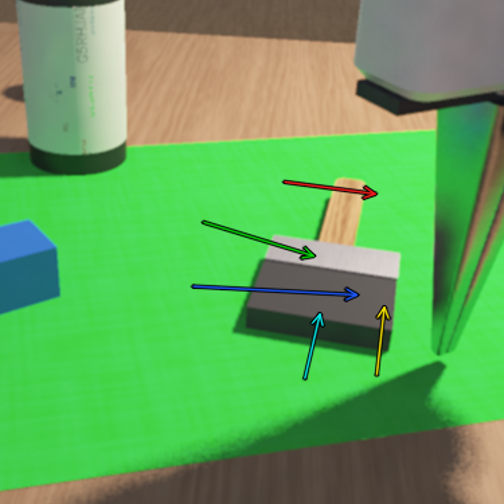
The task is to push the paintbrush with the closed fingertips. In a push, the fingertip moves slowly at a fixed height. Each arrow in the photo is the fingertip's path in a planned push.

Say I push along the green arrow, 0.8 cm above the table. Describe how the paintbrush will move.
It slides along with almost no turn.
